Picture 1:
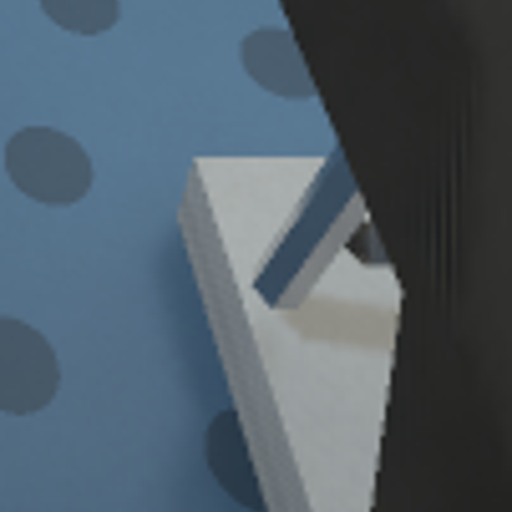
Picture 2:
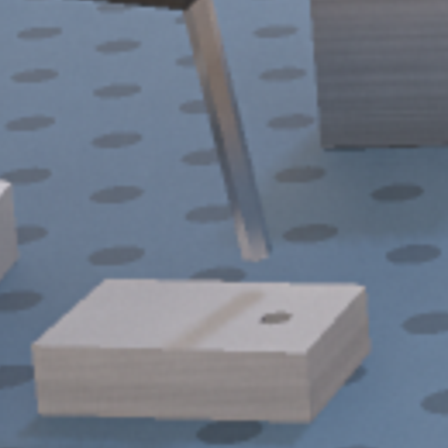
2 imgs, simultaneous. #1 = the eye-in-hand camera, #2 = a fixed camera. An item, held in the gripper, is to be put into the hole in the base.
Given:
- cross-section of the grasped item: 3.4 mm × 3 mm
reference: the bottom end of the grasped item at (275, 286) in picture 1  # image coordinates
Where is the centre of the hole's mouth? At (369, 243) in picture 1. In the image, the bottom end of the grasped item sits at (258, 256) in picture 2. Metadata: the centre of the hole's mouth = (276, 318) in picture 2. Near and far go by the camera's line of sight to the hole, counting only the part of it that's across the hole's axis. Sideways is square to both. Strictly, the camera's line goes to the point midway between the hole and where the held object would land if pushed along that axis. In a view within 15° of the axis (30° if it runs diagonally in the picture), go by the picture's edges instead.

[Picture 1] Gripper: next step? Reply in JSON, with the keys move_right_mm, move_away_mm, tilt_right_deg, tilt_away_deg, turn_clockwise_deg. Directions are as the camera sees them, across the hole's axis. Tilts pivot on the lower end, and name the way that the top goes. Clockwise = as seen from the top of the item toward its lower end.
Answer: {"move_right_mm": 4.2, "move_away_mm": 9.6, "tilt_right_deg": -7, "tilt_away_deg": 4, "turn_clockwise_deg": 2}
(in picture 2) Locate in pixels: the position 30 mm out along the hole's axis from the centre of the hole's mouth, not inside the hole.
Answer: (254, 62)
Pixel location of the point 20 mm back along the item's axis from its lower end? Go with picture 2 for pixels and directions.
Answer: (219, 94)
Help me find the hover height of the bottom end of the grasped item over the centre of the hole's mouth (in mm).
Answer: 3.7
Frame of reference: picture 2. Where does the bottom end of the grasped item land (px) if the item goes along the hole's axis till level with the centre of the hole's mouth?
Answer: (260, 286)
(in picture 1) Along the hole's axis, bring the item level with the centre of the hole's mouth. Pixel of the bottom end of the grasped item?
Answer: (265, 316)
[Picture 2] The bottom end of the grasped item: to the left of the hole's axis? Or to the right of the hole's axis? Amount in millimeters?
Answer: 1.4 mm left
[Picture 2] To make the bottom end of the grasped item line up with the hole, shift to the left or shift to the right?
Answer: right
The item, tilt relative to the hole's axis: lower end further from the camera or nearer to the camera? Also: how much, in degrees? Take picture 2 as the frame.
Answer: 0.2 degrees further
